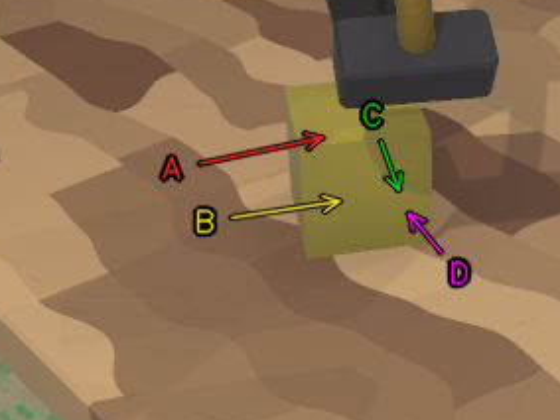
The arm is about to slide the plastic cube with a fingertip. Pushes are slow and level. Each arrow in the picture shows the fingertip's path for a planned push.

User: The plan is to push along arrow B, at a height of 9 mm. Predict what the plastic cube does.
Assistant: It slides along with almost no turn.
